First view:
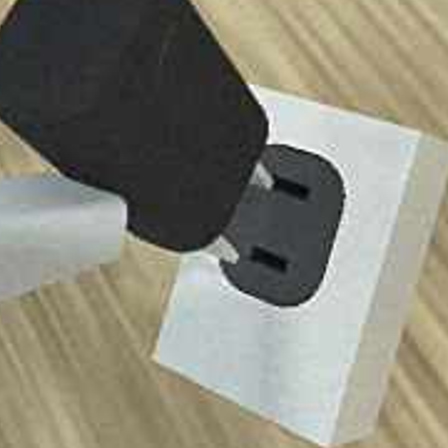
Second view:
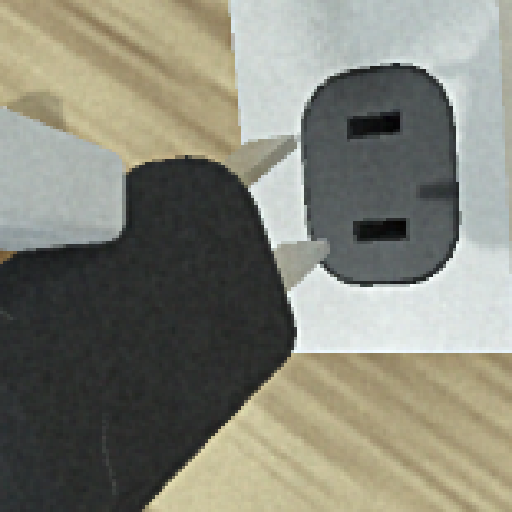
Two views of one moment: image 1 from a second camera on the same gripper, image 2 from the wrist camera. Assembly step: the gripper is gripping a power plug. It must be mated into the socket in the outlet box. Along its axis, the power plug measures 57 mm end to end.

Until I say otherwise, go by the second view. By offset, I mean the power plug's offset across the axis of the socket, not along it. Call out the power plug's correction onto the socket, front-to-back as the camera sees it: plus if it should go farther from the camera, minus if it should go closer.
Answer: -1.7 mm

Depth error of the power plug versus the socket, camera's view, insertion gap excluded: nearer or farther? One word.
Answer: farther

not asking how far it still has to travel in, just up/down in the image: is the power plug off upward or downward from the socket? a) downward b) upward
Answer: a

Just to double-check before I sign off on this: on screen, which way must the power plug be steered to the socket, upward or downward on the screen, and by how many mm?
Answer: Upward, 0.7 mm

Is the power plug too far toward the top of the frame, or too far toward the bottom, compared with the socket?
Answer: Too far toward the bottom

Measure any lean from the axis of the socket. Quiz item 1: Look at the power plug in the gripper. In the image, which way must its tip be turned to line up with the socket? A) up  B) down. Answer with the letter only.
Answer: B

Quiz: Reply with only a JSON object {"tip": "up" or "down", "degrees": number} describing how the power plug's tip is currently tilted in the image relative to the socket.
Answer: {"tip": "up", "degrees": 21}

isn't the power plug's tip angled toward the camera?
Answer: yes
